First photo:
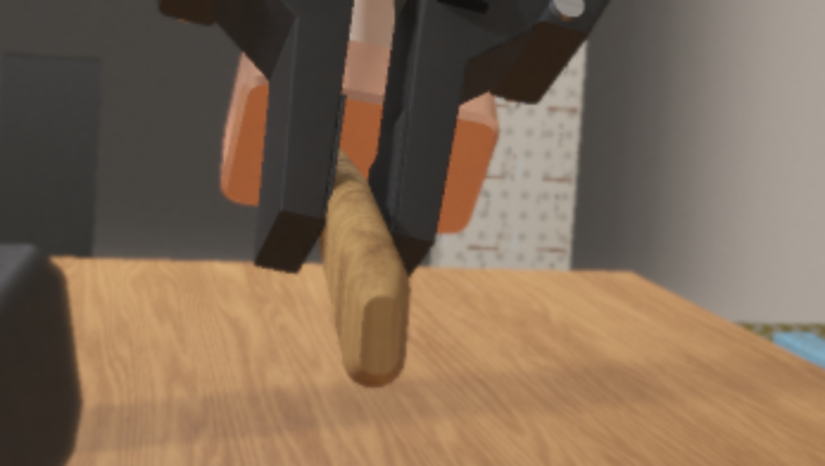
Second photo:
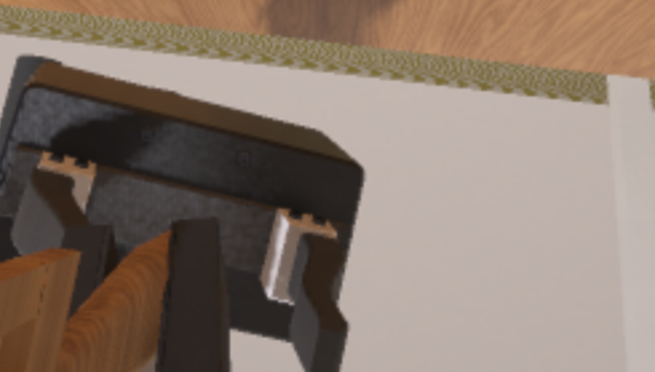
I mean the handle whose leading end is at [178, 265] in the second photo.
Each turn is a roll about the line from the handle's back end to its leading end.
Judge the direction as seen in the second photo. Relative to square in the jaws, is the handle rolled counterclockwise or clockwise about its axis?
Clockwise
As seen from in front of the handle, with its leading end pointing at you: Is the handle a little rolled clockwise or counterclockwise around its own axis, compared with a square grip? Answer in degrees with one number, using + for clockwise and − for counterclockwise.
-10
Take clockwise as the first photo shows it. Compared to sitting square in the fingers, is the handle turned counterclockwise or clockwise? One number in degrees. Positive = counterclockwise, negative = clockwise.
10
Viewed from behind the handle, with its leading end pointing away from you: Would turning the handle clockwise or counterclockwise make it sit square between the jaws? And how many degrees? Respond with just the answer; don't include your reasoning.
Counterclockwise, 10 deg
